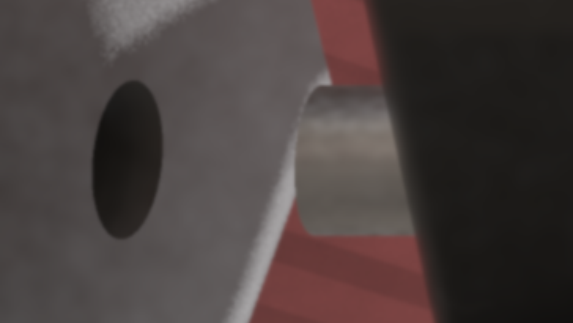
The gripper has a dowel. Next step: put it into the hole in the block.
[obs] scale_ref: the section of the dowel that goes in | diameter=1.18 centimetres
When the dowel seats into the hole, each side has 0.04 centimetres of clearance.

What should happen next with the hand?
It's lined up and straight, so slide it straight in.

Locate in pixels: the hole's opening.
(129,159)

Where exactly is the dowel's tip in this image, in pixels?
(319,159)

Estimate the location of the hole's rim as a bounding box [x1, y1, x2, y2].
[91, 80, 163, 239]

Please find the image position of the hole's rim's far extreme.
(162,159)

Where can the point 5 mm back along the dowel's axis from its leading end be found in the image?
(380,159)

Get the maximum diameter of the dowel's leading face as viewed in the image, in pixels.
150

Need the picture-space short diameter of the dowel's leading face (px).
47

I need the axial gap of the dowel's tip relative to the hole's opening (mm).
15.6

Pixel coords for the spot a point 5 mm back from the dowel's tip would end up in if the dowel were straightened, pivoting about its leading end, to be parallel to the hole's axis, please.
(380,159)

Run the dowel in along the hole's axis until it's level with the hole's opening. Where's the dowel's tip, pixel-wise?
(129,158)
